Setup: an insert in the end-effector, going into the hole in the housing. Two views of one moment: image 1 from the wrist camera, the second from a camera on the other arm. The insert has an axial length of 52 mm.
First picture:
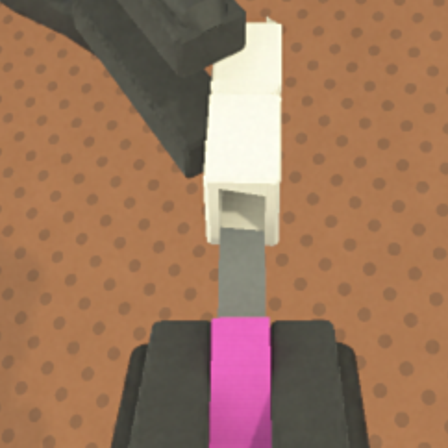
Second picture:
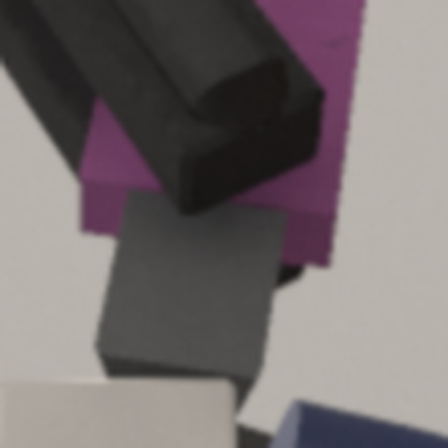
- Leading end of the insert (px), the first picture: (243, 243)
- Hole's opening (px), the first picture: (242, 215)
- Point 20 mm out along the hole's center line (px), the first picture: (233, 405)
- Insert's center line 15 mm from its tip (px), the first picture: (242, 392)
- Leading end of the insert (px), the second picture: (175, 388)
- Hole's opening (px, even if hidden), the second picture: (118, 412)
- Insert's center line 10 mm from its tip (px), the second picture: (204, 229)
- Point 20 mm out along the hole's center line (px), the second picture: (123, 96)
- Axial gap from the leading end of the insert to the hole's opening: 2 mm
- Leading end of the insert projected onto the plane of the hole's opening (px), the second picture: (176, 414)
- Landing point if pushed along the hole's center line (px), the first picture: (243, 231)

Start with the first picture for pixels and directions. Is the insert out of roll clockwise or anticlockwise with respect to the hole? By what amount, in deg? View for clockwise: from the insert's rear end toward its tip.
Anticlockwise, 1 deg

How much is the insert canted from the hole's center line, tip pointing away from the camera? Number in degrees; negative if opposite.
-9

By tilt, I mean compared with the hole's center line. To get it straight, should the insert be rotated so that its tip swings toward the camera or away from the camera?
Away from the camera

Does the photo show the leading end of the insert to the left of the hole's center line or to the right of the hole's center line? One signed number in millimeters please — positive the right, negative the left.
0

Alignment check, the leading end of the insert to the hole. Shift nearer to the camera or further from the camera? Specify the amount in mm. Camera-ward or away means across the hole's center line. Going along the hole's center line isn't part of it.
Nearer, 3 mm

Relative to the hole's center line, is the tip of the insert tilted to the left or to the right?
Left

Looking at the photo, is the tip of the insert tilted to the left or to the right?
To the left.
